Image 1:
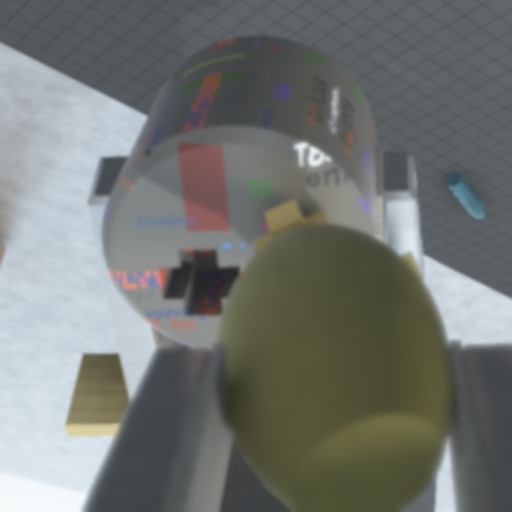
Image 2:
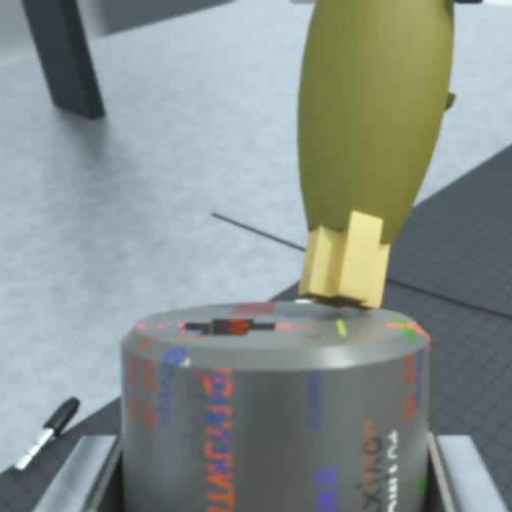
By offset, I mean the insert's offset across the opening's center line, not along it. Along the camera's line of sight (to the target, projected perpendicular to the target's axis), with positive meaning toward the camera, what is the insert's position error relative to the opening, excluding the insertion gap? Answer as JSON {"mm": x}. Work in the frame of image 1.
{"mm": 15}
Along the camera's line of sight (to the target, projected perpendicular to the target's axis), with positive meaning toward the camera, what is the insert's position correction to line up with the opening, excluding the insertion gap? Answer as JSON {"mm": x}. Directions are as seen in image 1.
{"mm": -15}
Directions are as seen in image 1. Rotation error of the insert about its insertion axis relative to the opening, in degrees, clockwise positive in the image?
-19.0
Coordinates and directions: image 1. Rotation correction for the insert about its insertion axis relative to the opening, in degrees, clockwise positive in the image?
+19.0
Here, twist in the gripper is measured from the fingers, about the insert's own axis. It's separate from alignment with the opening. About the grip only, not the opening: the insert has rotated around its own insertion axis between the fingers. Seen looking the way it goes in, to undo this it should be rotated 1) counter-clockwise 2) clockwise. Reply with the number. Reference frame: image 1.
2
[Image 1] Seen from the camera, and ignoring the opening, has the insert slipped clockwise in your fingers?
No
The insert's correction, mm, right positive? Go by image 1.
-15 mm
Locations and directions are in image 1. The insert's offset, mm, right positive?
15 mm
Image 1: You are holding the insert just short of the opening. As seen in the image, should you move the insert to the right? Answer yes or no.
No
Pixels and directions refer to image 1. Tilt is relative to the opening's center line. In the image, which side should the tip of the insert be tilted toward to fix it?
Right
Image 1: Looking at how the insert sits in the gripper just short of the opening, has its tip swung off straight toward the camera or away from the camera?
Its tip has swung 19.3° away from the camera.
